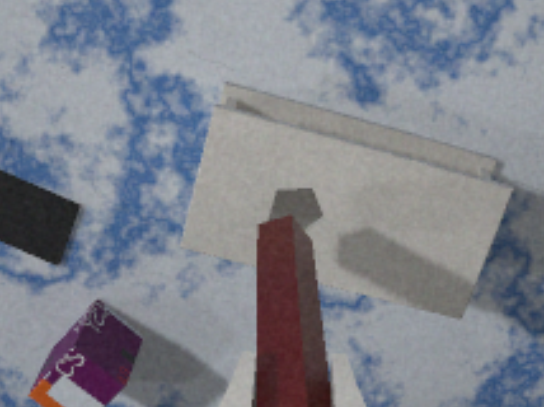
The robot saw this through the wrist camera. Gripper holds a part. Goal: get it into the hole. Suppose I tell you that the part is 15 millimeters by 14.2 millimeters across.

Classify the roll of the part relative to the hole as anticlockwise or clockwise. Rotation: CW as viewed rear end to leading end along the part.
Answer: Anticlockwise
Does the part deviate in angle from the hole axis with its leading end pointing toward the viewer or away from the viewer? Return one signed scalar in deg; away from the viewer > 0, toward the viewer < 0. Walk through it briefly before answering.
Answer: Leading end at (281, 238)
50 mm back along its center line: (287, 342)
If it were straight, that would be at (271, 338)
The difference has a component of 3.1 px away from the viewer
At about 4.08 px/mm, that's 3.1 / 4.08 = 0.8 mm
Its rear end leans asin(0.8 / 50) = 1° that way, so its leading end points toward the viewer
Answer: -1
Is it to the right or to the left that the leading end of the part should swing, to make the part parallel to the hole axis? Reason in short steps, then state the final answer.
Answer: Leading end at (281, 238)
50 mm back along its center line: (287, 342)
If it were straight, that would be at (271, 338)
The difference has a component of 16.2 px to the right
At about 4.8 px/mm, that's 16.2 / 4.8 = 3.4 mm
Its rear end leans asin(3.4 / 50) = 4° that way, so its leading end points to the left
Answer: Right
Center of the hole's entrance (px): (295, 211)
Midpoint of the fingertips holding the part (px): (293, 386)
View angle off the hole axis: 23°
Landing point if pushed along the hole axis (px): (285, 209)
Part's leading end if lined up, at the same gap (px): (293, 240)
